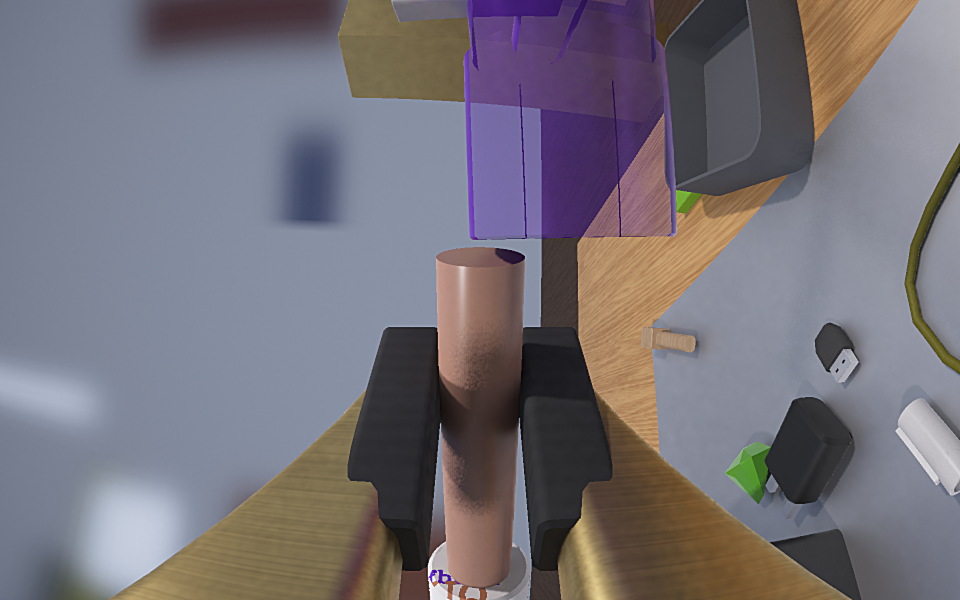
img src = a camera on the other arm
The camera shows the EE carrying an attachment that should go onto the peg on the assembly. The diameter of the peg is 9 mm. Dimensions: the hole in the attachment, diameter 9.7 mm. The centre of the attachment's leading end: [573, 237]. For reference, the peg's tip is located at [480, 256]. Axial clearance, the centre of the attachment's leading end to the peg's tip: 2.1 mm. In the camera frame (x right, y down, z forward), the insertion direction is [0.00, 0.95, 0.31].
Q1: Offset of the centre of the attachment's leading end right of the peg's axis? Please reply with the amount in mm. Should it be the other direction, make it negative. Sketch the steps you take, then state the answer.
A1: Leading end at [573, 237], peg at [480, 256]
Gap along the axis ≈ 2.1 mm
Pushed straight on, it lands at [572, 257]
Its miss has a component of 91.9 px right
Scale that way ≈ 9.95 px/mm
Offset = 91.9 / 9.95 = 9.2 mm
Final answer: +9.2
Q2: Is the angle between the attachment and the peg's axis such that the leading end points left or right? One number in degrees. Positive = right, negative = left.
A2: +3
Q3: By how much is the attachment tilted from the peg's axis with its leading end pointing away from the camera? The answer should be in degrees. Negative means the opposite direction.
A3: -11
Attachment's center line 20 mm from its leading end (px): [563, 47]
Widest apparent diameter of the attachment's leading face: 207 px
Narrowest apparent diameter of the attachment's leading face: 1 px
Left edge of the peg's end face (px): [436, 255]
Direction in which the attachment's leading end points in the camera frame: [0.03, 0.99, 0.12]
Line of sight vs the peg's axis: 77°
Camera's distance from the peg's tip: 5.0 cm
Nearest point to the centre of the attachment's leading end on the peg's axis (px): [480, 235]
